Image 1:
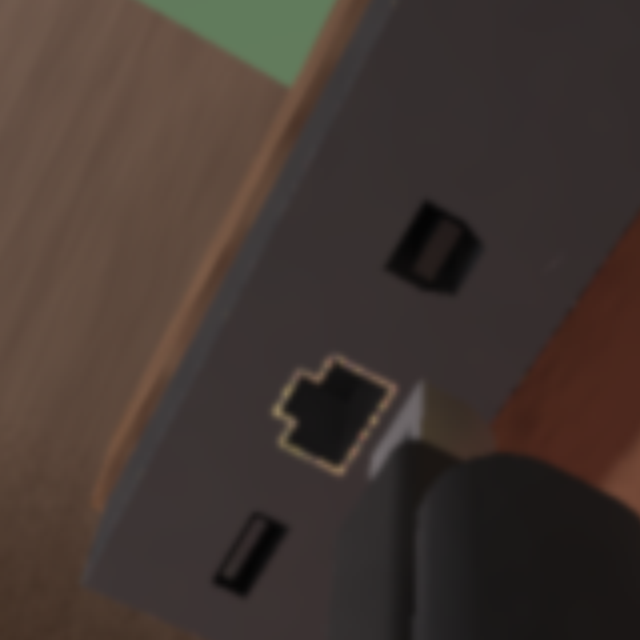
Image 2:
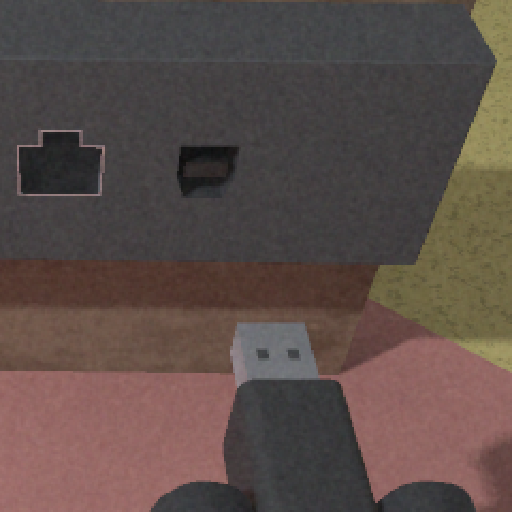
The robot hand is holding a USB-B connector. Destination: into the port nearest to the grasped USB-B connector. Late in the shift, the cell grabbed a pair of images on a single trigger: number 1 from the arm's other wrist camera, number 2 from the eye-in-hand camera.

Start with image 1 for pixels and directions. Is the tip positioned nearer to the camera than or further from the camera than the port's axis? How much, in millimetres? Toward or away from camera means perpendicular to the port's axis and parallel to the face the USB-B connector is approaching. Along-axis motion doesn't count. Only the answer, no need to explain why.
nearer, 3.5 mm

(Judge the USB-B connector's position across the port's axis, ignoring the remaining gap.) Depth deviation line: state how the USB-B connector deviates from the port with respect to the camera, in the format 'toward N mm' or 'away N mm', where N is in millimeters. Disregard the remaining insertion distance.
toward 3.5 mm

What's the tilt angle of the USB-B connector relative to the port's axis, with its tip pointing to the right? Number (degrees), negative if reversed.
-1
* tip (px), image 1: (436, 438)
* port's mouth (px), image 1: (437, 253)
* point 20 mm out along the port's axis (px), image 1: (434, 348)
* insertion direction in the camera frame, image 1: [0.01, -0.65, 0.76]
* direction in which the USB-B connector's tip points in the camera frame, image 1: [0.00, -0.64, 0.77]
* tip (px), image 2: (263, 346)
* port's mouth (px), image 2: (206, 172)
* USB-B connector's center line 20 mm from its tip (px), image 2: (290, 468)
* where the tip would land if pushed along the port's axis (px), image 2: (229, 164)
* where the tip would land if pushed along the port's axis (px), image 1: (441, 220)

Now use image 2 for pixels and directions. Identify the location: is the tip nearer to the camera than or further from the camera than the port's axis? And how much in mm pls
nearer, 0.3 mm
